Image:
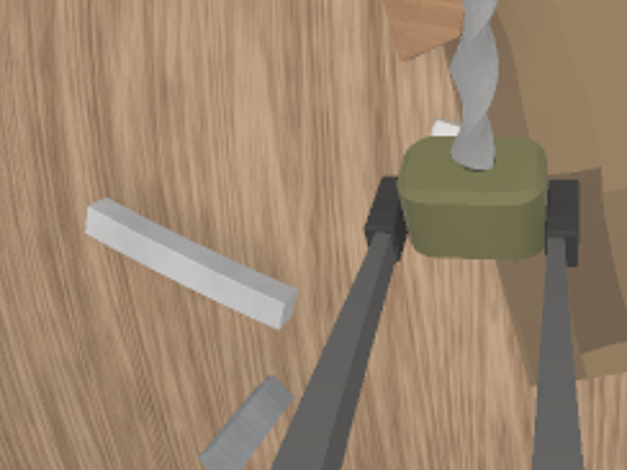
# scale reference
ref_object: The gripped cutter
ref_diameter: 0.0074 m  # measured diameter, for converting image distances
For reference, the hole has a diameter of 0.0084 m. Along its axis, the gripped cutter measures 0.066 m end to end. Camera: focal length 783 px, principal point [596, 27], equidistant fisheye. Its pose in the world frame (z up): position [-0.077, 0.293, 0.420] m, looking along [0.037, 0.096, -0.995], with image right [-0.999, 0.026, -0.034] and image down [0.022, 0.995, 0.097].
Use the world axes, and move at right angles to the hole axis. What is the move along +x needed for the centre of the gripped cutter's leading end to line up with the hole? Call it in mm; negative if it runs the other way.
+6
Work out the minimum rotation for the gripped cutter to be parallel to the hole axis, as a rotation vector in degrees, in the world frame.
[4, 3, 6]
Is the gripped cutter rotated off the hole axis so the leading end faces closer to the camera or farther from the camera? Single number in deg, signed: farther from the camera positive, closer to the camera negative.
+6
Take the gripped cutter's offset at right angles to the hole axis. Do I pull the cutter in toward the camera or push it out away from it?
Push it out away from the camera, 32 mm.
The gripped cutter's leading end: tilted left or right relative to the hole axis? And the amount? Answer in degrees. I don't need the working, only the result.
left, 6°
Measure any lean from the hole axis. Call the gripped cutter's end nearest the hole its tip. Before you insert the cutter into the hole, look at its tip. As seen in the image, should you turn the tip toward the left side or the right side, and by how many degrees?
The right side, 6 degrees
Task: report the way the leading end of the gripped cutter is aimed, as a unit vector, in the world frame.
[0.16, 0.83, -0.53]
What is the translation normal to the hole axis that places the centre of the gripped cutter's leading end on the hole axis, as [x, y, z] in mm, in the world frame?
[6.2, -15.1, -27.6]
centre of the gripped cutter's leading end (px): [472, 160]
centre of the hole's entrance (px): [477, 158]
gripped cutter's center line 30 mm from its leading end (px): [475, 20]
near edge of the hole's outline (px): [479, 171]
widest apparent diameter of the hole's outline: 37 px
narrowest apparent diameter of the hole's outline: 25 px
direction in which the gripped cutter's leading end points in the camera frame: [-0.12, 0.78, 0.61]
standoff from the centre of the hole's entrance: 30 mm
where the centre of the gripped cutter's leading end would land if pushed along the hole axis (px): [488, 269]
